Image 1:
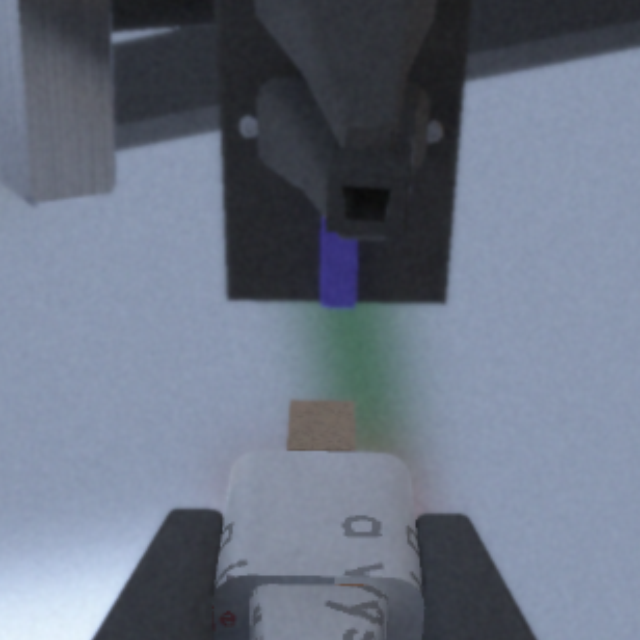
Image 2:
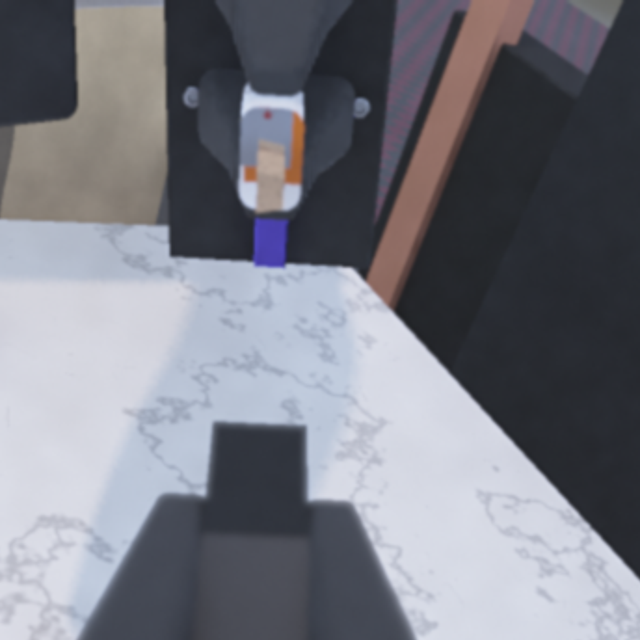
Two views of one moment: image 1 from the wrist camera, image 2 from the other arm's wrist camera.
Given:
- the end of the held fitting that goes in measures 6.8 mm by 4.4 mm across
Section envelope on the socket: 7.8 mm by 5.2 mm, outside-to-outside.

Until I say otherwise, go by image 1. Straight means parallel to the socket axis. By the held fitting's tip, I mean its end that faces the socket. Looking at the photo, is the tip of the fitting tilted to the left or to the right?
To the left.
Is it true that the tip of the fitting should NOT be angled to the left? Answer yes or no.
yes
